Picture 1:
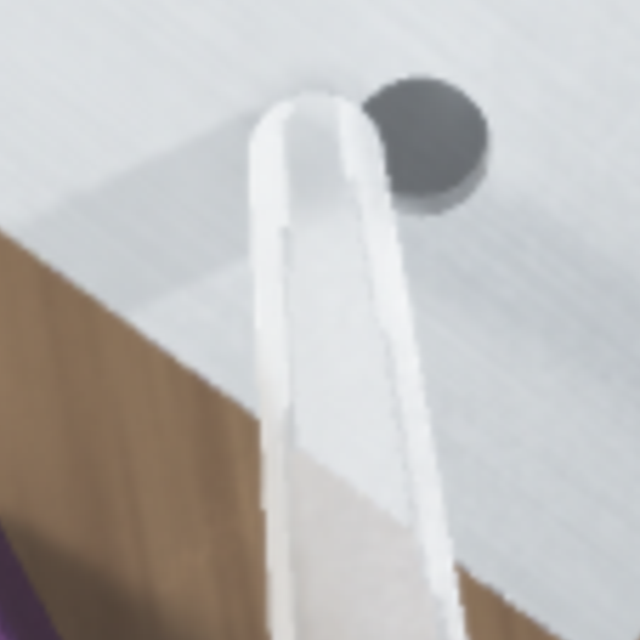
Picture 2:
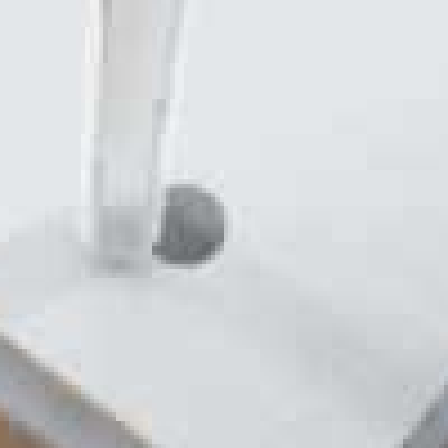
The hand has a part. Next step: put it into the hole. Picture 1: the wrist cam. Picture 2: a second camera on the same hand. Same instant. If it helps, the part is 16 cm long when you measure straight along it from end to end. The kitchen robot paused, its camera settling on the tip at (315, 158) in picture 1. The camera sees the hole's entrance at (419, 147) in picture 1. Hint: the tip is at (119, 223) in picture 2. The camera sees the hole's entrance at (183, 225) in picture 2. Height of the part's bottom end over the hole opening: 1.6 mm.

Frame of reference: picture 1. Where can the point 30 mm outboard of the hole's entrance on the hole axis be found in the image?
(425, 259)

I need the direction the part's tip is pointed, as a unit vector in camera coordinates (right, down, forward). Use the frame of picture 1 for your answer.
[-0.07, -0.34, 0.94]

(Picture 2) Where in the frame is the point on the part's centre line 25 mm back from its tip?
(127, 147)

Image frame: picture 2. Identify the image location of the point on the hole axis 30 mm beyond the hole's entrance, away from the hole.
(185, 117)

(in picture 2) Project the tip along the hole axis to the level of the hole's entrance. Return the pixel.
(119, 228)

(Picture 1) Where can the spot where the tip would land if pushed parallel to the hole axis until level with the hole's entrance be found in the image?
(315, 152)

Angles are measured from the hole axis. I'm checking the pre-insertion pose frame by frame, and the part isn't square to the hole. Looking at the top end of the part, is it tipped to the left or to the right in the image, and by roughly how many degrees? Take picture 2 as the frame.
To the right, about 3°

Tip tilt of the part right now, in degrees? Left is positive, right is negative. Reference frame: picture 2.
+3°

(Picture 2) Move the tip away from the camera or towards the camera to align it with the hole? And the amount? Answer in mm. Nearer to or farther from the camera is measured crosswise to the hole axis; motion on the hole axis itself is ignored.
0.4 mm away

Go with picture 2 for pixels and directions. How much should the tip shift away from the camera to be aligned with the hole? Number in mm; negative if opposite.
0.4

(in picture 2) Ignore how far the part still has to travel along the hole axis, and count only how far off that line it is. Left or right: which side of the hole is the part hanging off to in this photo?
left

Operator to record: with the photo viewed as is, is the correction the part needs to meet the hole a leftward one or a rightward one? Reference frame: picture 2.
Rightward

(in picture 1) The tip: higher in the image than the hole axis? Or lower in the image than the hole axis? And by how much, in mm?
0.3 mm lower
